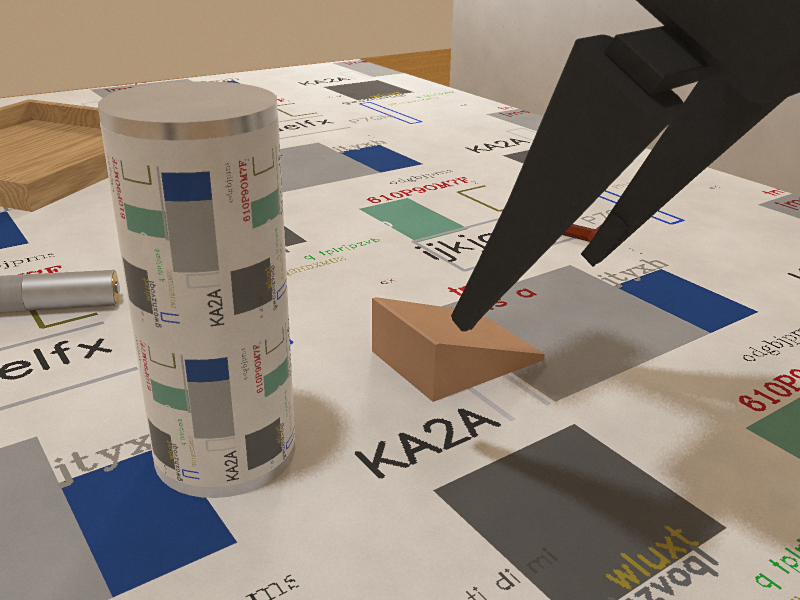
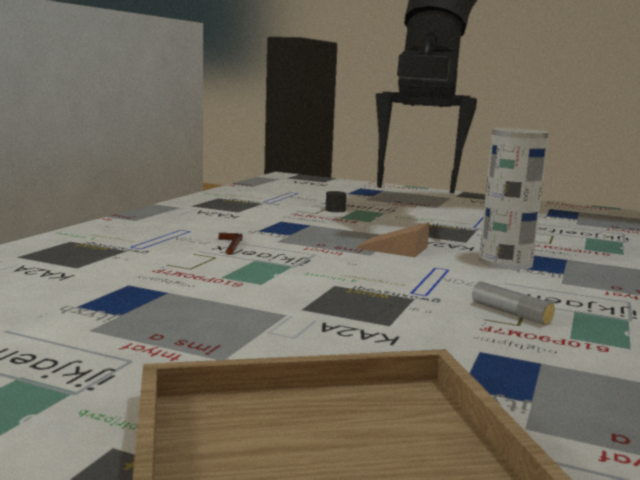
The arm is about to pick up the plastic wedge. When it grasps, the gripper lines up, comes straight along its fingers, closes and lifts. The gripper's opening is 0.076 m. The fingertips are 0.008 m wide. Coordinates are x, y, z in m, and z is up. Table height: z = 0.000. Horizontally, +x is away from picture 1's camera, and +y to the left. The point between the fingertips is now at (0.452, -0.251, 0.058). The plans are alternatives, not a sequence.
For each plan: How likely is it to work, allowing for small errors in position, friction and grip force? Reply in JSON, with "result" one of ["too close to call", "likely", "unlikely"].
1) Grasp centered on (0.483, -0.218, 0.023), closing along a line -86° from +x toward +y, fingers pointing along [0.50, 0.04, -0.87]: {"result": "unlikely"}
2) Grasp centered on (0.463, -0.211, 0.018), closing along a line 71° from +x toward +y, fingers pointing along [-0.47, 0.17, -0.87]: {"result": "unlikely"}
